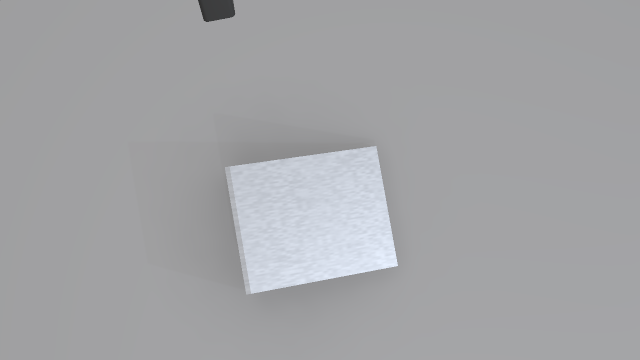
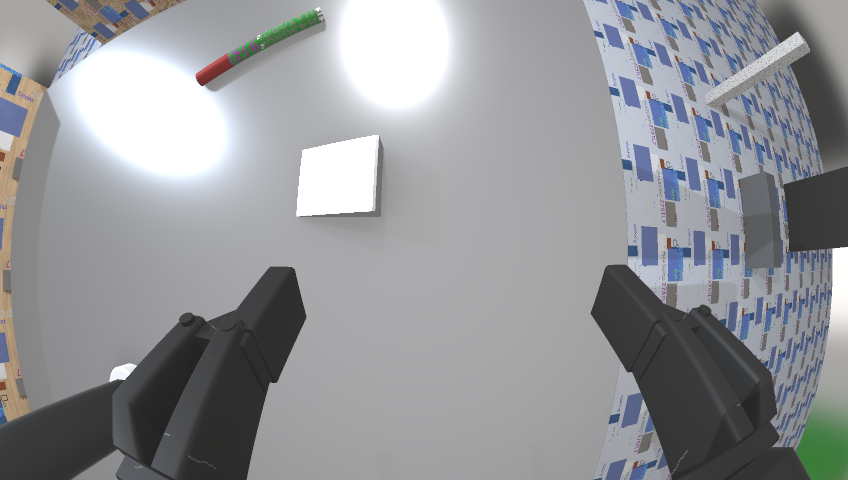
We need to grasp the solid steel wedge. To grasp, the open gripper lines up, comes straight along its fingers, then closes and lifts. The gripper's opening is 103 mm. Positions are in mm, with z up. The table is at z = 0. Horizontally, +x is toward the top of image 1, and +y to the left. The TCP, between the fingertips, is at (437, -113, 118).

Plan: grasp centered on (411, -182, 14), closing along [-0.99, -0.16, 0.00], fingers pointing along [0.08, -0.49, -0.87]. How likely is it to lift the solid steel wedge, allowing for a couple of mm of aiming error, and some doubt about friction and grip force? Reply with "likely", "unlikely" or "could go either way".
unlikely
